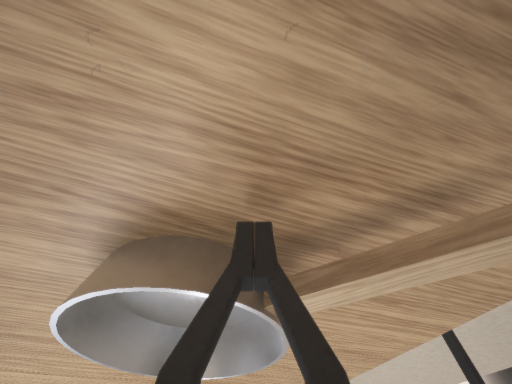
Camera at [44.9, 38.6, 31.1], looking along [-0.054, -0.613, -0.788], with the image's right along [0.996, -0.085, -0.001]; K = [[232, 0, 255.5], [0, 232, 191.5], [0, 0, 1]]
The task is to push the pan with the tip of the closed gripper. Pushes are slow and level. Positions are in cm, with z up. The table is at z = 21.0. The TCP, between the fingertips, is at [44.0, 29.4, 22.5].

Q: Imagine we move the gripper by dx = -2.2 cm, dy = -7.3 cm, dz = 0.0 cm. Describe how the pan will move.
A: It slides, and turns clockwise by about 10° (seen from above).

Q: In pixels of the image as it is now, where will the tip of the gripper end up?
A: [233, 298]

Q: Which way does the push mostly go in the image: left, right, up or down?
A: down

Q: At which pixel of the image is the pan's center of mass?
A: [196, 304]
